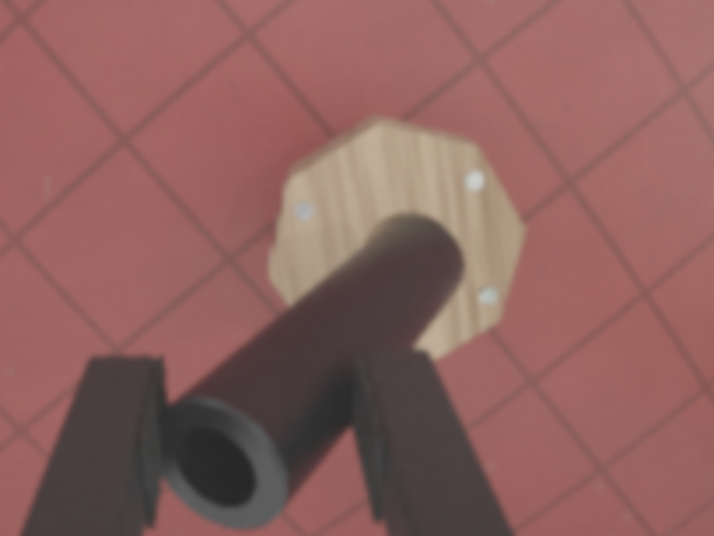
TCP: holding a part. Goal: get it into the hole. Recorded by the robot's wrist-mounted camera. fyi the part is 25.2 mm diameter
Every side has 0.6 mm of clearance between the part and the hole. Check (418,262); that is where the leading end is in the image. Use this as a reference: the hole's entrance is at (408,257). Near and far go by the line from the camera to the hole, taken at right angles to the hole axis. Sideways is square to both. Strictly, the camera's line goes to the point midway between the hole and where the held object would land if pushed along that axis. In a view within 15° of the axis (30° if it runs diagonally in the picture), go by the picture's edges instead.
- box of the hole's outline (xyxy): [361, 211, 454, 301]
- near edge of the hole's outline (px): (389,216)
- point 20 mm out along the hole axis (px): (419,281)
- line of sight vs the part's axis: 27°
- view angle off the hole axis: 20°
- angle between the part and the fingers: 29°
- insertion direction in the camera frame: [-0.06, -0.28, 0.96]
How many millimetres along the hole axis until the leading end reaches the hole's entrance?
Hard to tell from this far: about 0 to 24 mm. A closer look would help.
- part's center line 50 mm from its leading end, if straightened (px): (454,339)
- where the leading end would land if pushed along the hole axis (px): (409,244)
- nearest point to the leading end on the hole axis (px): (416,276)
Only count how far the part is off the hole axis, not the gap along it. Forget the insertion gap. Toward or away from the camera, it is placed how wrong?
Too much toward the camera
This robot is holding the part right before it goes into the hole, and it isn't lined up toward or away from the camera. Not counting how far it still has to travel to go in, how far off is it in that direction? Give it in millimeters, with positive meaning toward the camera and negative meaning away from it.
+3 mm
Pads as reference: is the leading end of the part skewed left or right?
right
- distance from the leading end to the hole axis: 4 mm
